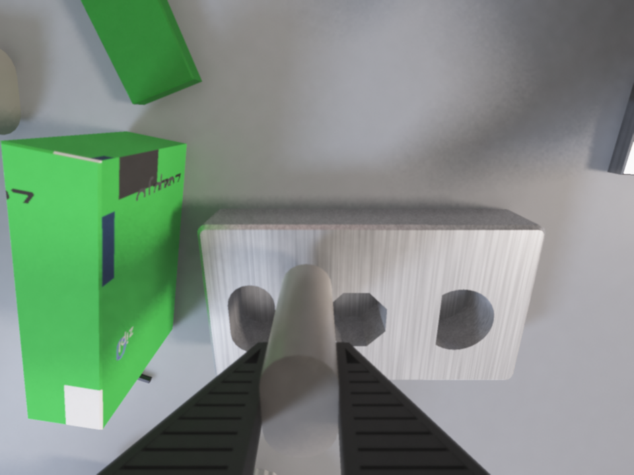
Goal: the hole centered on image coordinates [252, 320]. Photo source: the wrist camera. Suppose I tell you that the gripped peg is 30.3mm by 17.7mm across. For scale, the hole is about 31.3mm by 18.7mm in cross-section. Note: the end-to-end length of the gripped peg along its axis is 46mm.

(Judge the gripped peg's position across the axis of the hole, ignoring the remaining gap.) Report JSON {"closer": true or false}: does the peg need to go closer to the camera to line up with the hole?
{"closer": false}
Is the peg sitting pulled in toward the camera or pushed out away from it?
Pulled in toward the camera, 18 mm.
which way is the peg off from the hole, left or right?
right
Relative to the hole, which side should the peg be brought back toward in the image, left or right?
Left
